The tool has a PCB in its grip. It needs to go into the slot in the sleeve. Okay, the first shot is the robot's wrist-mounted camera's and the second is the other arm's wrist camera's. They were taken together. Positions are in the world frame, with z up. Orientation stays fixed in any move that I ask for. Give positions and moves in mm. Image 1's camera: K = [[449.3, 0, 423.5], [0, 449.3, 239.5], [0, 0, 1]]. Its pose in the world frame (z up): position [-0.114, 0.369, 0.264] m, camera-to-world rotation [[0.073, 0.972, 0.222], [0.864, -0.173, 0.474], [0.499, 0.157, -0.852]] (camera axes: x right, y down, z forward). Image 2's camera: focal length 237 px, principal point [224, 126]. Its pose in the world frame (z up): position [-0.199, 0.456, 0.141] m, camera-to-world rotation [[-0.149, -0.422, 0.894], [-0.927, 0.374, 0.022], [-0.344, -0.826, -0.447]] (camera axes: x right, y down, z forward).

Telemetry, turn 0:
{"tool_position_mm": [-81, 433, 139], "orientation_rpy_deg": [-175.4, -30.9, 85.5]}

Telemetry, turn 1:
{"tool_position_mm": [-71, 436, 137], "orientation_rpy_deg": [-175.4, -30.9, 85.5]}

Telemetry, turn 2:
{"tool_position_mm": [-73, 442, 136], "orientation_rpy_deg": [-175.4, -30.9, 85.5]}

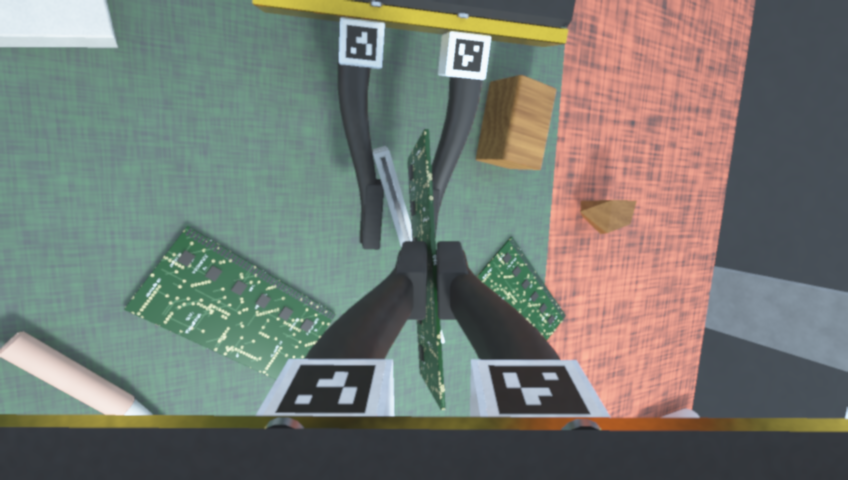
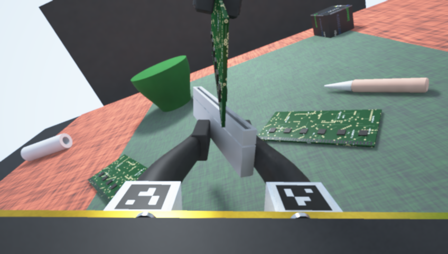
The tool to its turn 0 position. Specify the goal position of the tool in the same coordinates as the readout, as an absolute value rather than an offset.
[-81, 433, 139]
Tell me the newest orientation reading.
[-175.4, -30.9, 85.5]
